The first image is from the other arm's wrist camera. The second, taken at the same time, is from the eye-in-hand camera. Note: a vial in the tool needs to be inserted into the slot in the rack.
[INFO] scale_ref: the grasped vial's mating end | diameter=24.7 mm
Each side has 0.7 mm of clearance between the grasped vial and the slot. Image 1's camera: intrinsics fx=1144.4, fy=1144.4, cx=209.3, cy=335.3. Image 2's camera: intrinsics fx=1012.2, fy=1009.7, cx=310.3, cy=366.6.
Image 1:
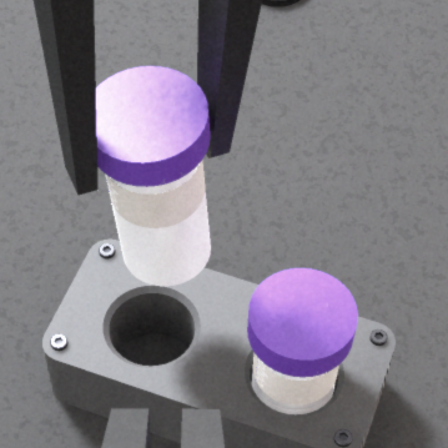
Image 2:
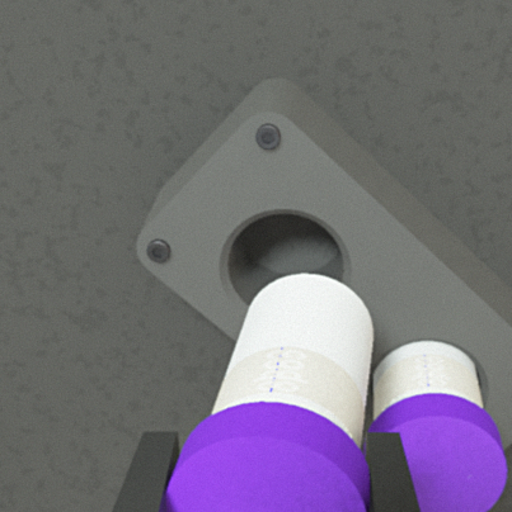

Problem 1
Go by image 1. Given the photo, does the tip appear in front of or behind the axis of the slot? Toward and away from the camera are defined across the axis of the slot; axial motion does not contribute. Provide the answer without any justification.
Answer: Behind

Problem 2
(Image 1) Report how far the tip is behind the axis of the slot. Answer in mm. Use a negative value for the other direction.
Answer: 4.5

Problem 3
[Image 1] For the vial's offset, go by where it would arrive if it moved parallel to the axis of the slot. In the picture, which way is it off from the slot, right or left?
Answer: right

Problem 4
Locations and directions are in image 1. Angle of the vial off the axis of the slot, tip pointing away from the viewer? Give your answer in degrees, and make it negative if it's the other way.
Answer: 1

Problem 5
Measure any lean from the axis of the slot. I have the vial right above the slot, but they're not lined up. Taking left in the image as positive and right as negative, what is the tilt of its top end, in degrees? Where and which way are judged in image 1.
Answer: 4°

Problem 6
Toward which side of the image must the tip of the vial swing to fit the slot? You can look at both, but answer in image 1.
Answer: Left
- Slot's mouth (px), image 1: (151, 325)
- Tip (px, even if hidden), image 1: (167, 251)
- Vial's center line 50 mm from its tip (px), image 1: (149, 134)
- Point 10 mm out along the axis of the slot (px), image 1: (150, 307)
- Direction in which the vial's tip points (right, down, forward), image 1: [0.05, 0.50, 0.86]
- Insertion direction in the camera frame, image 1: [-0.01, 0.53, 0.85]
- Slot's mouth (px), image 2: (285, 271)
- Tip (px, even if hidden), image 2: (309, 329)
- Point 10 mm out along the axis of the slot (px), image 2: (282, 291)
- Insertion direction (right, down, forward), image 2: [0.04, -0.51, 0.86]
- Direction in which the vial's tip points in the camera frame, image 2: [0.11, -0.51, 0.85]
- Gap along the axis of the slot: 31.6 mm
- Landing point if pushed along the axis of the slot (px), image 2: (315, 261)
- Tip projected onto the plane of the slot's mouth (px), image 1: (169, 312)
